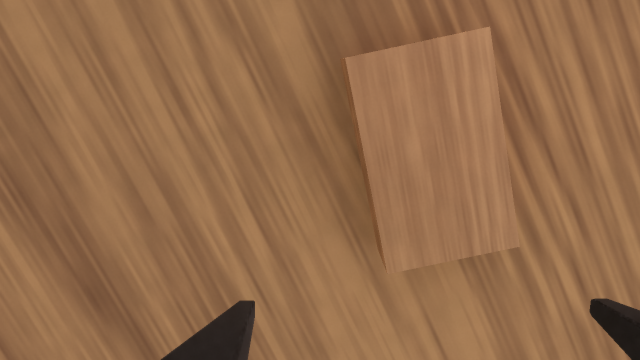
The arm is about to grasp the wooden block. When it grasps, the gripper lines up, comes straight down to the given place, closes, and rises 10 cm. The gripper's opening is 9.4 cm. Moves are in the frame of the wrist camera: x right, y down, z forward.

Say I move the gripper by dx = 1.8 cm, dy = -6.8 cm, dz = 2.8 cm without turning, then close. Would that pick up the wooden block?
Yes

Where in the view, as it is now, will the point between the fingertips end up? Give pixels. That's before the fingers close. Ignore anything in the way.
[461, 80]

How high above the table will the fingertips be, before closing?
1.6 cm
